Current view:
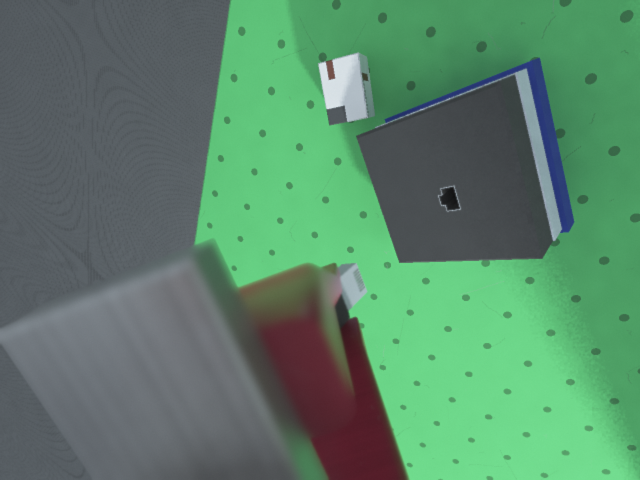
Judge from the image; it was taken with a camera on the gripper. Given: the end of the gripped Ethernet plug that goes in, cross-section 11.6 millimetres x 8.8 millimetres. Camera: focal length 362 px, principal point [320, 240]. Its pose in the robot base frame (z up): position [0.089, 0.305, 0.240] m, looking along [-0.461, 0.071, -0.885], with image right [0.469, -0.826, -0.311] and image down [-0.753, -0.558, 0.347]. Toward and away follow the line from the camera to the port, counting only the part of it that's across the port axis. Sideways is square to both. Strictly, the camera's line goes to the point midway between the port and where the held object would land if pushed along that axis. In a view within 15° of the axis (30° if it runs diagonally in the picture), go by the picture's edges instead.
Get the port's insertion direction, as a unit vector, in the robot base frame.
[0.33, -0.26, -0.91]

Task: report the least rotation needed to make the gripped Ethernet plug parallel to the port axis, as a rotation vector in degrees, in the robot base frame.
[-3, -3, 0]

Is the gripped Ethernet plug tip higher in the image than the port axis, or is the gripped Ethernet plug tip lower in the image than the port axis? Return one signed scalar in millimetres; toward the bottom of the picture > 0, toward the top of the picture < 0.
0.4

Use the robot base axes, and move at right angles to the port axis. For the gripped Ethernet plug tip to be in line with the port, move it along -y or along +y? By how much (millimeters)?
+y, 0.2 mm

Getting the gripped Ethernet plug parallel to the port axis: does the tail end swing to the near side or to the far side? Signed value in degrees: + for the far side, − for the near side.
4

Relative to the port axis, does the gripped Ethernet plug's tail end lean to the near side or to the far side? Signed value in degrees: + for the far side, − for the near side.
-4

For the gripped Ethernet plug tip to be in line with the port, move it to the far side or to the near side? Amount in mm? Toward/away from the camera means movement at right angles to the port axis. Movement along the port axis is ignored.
near side, 0.7 mm
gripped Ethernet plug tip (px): [355, 277]
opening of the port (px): [450, 198]
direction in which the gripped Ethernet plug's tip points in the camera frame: [0.59, -0.42, 0.69]
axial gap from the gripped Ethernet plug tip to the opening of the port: 79.6 mm
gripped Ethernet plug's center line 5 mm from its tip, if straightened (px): [346, 284]
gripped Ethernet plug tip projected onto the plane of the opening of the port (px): [450, 200]
